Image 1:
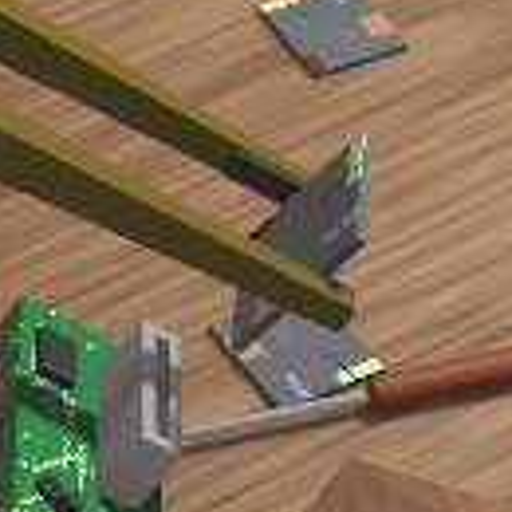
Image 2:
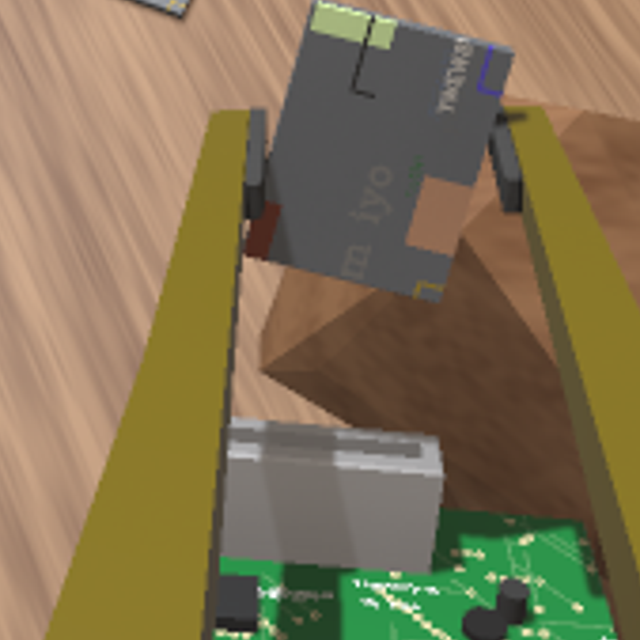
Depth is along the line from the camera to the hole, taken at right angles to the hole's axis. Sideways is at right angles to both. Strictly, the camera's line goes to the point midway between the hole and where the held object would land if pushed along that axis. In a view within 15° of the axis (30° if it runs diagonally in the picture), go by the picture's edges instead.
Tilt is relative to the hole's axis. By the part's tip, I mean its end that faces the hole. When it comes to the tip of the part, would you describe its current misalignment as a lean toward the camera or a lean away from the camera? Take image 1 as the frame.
Away
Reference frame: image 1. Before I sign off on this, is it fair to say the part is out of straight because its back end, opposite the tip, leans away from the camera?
No
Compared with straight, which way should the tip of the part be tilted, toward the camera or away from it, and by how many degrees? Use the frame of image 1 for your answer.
Toward the camera, 6.4°
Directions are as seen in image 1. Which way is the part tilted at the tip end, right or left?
Left
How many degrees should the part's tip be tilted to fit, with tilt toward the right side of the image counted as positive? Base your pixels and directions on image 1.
5.3°
